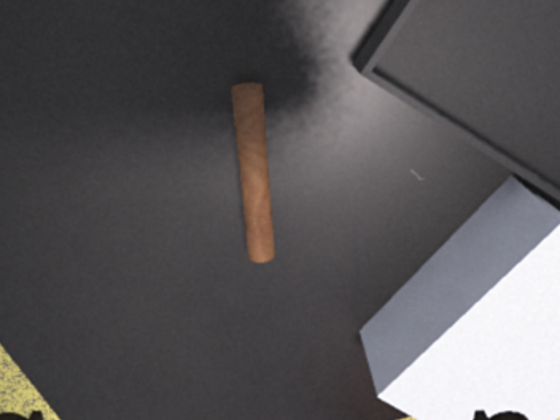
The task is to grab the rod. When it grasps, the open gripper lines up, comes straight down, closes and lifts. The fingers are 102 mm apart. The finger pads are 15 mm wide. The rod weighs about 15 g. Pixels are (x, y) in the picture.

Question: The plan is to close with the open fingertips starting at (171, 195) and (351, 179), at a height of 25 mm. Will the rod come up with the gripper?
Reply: No
